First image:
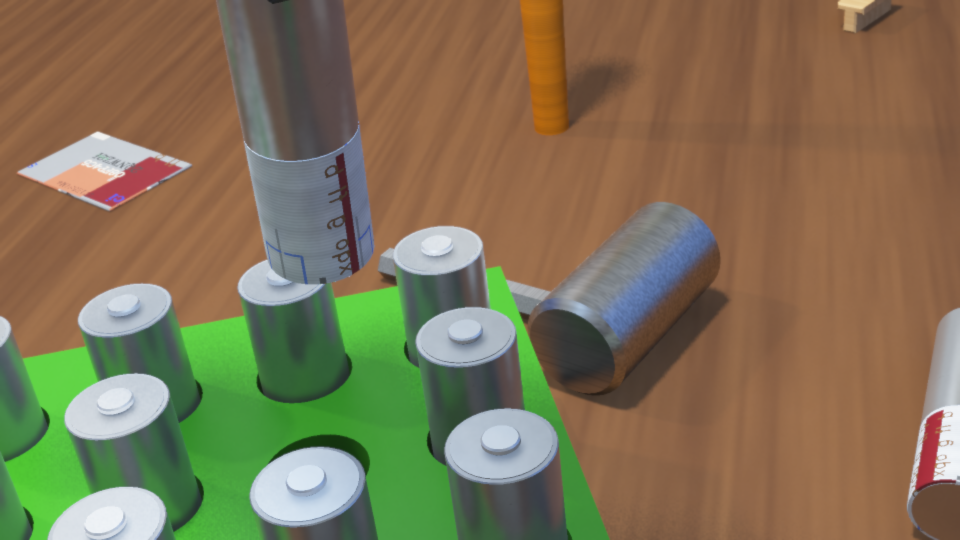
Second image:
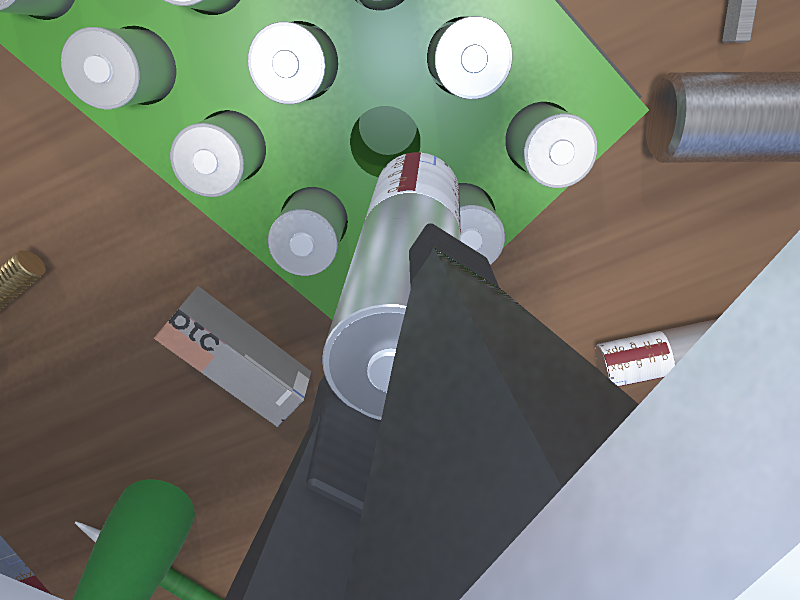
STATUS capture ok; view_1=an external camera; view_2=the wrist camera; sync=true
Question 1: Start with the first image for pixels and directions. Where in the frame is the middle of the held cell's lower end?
(321, 251)
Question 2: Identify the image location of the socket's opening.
(316, 469)
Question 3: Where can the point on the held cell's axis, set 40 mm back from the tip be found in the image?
(287, 45)
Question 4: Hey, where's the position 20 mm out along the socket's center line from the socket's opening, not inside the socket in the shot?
(297, 385)
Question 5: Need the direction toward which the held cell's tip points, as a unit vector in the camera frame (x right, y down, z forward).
[0.04, 0.76, 0.64]
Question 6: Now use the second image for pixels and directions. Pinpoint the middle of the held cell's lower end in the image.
(417, 193)
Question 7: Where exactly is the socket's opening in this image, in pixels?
(385, 142)
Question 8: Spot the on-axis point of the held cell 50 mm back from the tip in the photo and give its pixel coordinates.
(401, 308)
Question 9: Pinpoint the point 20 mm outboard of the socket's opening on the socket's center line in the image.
(383, 154)
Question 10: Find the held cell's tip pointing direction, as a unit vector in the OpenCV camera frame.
[0.07, -0.49, 0.87]
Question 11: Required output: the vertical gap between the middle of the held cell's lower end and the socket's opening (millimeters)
45.0 mm
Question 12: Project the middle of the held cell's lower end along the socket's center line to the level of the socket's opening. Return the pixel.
(413, 158)
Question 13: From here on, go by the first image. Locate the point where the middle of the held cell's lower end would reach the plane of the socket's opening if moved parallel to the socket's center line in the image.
(361, 452)
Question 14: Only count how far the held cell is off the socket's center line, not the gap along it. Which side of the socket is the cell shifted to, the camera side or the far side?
The far side, 1.9 mm.
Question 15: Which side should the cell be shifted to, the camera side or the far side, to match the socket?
The camera side, 1.9 mm.
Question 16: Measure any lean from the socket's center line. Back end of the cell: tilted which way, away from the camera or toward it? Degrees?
Toward the camera, 8.1°
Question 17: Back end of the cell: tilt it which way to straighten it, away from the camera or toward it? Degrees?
Away from the camera, 8.1°
